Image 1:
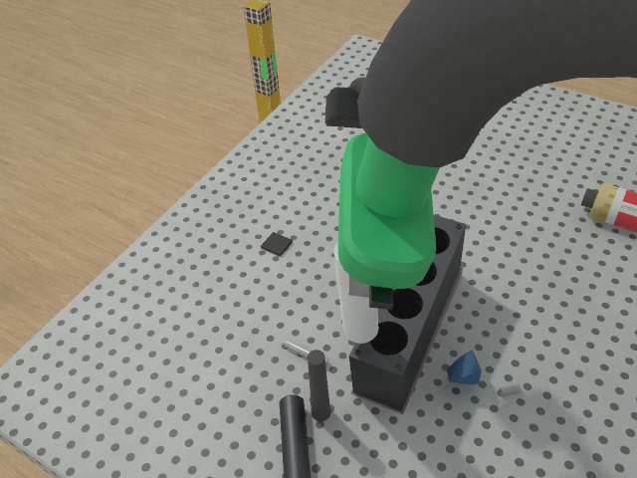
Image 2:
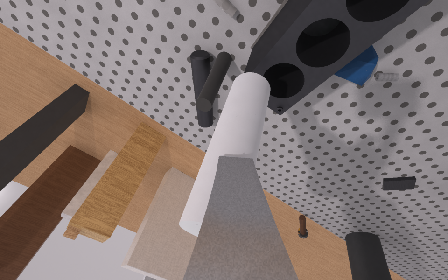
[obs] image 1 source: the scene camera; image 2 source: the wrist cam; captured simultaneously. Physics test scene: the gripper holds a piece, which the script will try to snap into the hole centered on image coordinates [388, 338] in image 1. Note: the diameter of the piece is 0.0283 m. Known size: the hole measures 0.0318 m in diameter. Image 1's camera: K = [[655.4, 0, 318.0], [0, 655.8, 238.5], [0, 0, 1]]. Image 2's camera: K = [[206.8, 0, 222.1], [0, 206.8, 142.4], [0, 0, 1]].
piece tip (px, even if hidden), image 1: [361, 328]
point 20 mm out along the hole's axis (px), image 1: [388, 325]
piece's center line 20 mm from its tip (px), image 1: [359, 315]
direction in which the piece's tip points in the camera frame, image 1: [0.09, 0.61, 0.79]
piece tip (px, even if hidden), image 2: [251, 88]
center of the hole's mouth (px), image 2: [282, 81]
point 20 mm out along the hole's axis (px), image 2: [280, 98]
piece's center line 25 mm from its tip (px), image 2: [244, 111]
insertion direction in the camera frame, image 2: [0.26, -0.76, 0.59]
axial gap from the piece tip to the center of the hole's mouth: 17.2 mm
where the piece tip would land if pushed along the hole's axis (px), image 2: [255, 75]
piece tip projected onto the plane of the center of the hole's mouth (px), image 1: [361, 338]

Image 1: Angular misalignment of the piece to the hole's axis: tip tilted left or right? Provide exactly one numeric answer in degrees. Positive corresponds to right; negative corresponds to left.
0

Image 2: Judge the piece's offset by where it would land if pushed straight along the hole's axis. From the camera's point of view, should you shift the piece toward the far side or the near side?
The far side

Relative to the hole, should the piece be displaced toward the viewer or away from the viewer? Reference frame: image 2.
Away from the viewer
